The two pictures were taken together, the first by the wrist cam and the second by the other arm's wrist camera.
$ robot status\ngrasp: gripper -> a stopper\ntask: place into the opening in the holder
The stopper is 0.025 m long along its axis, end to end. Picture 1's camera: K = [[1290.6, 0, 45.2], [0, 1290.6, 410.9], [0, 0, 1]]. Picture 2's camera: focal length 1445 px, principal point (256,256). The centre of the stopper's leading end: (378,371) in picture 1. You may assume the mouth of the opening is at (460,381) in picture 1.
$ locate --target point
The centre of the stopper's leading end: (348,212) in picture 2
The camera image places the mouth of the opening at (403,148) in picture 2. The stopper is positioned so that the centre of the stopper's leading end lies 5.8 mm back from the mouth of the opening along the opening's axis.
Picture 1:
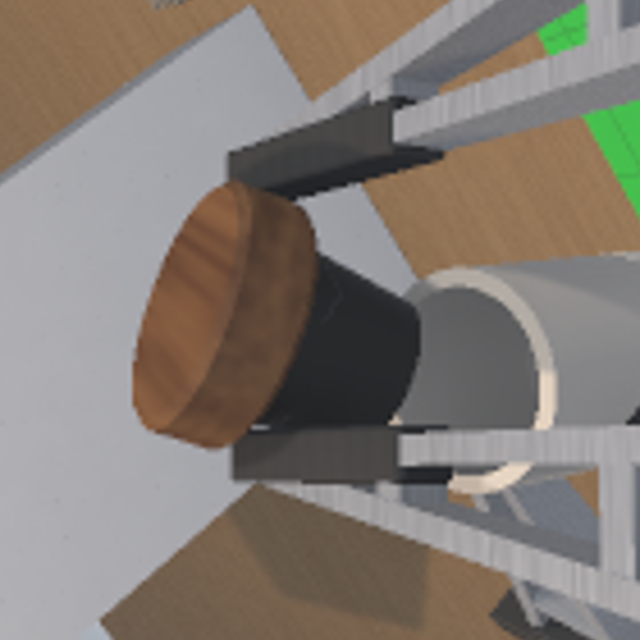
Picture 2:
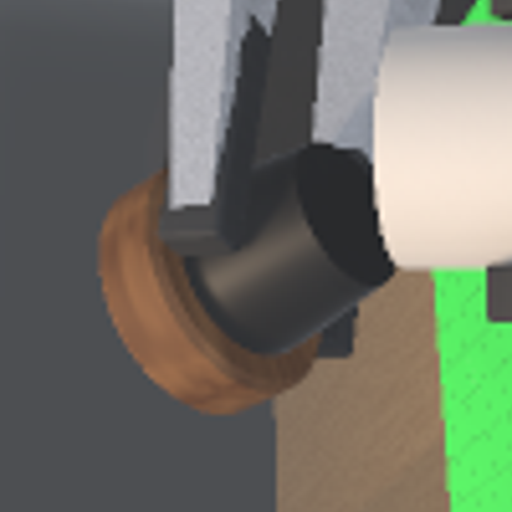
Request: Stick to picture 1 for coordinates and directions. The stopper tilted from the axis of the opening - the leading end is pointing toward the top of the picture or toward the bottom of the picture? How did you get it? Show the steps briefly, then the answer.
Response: Leading end at (378,371)
20 mm back along its center line: (219,316)
If it were straight, that would be at (239,391)
The difference has a component of 78.8 px toward the top of the picture
At about 9.24 px/mm, that's 78.8 / 9.24 = 8.5 mm
Its rear end leans asin(8.5 / 20) = 25° that way, so its leading end points toward the bottom of the picture
Answer: down

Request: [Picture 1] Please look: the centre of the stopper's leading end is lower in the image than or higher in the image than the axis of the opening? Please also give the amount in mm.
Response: higher, 2.5 mm

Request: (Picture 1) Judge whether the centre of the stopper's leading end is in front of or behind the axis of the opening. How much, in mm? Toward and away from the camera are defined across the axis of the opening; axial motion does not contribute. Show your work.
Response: Picture 1: leading end at (378,371), opening at (460,381)
Picture 2: leading end at (348,212), opening at (403,148)
Let g be the gap along the axis, d the offset away from picture 1's camera, and s the offset downward in picture 1
s ≈ -2.5 mm
In picture 1 it looks 8.6 mm out along the axis: 0.68 g + 0.74 d + 0.01 s = 8.6
In picture 2 it looks 5.9 mm out along the axis: 0.97 g + 0.12 d + 0.2 s = 5.9
Solving: g = 5.8 mm, d = 6.3 mm
Answer: behind, 6.3 mm

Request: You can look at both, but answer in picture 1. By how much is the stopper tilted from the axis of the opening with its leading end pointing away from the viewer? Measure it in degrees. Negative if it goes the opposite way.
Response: -15
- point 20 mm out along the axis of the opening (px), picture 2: (226,152)
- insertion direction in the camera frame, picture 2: [0.94, 0.00, -0.33]
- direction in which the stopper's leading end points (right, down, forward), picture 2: [0.73, -0.40, -0.55]
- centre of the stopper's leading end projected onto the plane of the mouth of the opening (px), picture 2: (401,212)
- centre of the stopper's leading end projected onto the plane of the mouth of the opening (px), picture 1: (415,366)
